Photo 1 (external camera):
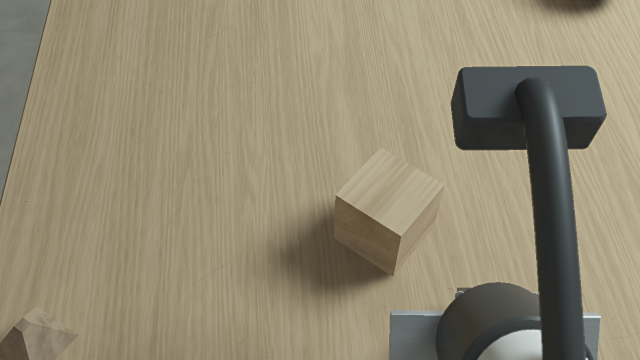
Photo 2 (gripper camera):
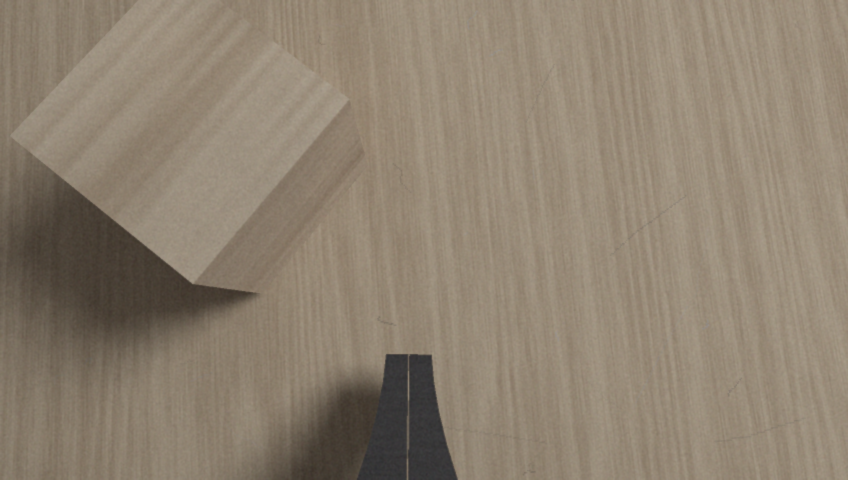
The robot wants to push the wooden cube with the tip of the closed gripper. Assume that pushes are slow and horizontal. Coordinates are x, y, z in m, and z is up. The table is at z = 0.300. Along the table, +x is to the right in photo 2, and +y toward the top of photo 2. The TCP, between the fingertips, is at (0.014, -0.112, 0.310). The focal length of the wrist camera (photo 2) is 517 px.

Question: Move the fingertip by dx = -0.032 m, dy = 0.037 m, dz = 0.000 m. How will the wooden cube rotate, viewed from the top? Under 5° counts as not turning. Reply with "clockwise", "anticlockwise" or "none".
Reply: none
